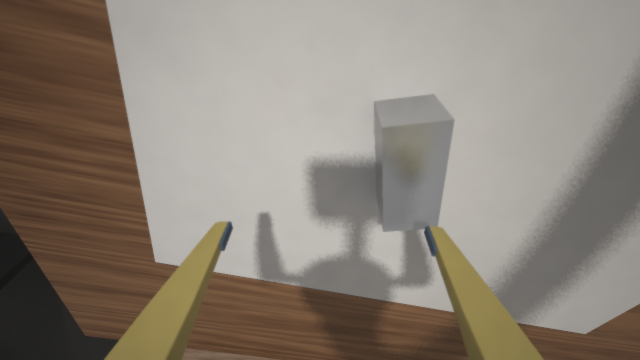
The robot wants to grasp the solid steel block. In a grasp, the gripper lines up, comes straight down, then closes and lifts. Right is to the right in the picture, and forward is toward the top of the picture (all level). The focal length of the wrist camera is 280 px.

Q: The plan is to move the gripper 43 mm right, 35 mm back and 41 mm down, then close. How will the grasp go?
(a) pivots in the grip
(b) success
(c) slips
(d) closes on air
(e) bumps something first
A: d

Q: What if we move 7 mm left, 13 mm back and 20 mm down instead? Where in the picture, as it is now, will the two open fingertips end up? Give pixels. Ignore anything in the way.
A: (234, 214) and (397, 217)
